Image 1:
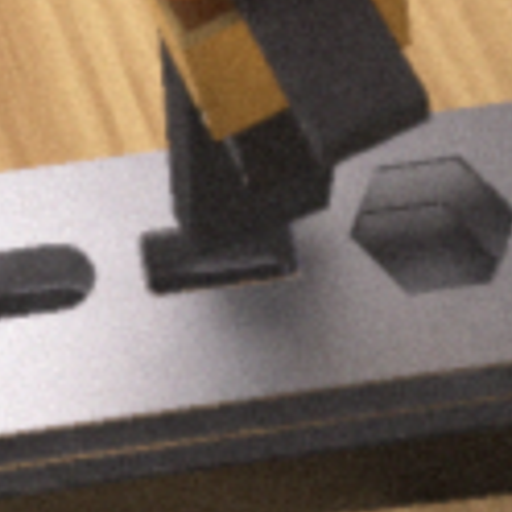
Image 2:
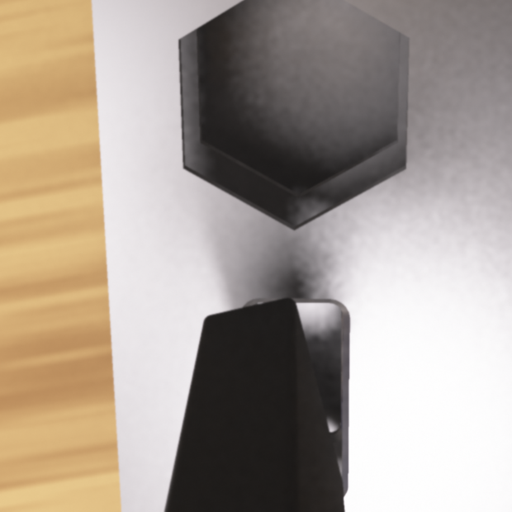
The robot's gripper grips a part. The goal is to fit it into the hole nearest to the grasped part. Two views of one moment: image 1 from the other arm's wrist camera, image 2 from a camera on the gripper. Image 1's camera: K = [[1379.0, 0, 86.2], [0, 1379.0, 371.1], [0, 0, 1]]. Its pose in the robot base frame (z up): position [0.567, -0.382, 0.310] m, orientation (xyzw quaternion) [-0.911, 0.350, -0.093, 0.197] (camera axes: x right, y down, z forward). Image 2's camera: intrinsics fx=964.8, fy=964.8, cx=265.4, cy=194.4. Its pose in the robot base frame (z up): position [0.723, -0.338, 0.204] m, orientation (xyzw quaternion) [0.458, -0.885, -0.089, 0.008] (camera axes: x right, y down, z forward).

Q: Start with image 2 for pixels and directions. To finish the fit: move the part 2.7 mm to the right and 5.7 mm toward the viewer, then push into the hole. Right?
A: Not yet. That move goes the wrong way. Tilt the part's tail end 3° to the left and 2° toward the viewer, pivoting on its tip. Roll it 13° clockwise, as seen from its tail end. Shift the part 2.7 mm to the right and 5.7 mm away from the viewer. Then slide it straight in.
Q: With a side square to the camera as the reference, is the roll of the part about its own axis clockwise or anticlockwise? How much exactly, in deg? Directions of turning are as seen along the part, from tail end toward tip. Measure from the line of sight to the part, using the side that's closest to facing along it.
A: Anticlockwise, 15°
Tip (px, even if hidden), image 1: [250, 210]
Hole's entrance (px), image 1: [219, 254]
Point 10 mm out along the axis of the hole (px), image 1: [221, 228]
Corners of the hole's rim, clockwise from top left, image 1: [141, 235], [287, 214], [300, 272], [150, 294]
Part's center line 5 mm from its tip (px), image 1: [250, 197]
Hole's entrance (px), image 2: [295, 403]
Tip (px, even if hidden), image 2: [274, 402]
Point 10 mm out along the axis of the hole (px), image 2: [292, 438]
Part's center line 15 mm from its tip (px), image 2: [272, 468]
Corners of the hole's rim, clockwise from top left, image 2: [246, 304], [343, 306], [341, 497], [250, 495]
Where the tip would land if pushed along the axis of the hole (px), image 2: [279, 364]
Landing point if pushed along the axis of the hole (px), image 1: [247, 240]
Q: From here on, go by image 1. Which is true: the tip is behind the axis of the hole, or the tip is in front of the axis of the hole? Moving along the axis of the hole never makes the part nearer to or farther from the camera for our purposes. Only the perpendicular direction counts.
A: Behind
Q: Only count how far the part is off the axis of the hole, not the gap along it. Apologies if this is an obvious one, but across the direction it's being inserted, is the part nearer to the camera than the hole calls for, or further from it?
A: further
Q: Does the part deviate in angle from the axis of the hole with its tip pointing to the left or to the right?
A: Right
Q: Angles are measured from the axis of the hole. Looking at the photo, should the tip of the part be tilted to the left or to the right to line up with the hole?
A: To the left.
